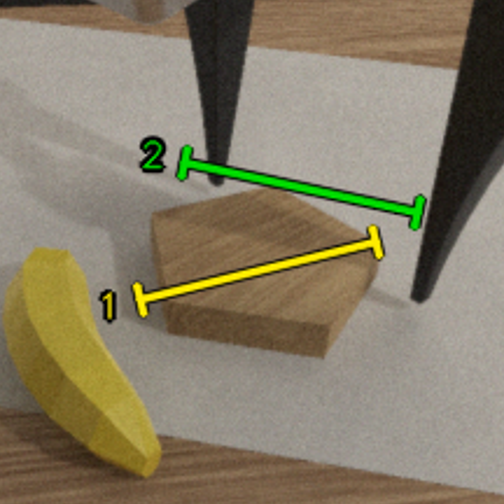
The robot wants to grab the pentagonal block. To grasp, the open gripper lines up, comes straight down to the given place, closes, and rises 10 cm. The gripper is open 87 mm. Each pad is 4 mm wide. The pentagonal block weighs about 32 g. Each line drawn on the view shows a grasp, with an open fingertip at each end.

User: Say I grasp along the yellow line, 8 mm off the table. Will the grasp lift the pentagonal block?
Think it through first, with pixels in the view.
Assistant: Open fingertips: (140, 299) and (375, 242)
Way in: clear.
The fingers overlap it by 5 mm from their tips.
Width at the pads: 73 mm
Once gripped, the pads press on it about 20° from head-on.
Weight: about 32 g
Center of mass: (259, 266), 4 mm horizontally from the middle of where it's gripped
The pads can hold that.
Answer: Yes.
